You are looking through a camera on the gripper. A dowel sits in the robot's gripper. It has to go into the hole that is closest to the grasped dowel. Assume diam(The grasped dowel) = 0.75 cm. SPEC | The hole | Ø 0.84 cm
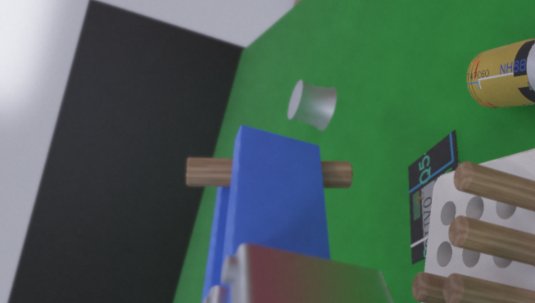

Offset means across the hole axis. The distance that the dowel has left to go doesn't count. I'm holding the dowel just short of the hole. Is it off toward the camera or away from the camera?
It's off toward the camera.

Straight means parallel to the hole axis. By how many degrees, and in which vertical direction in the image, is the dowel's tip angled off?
13.3° up

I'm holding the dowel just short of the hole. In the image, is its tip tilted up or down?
Up

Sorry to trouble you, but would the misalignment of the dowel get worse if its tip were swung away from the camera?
No
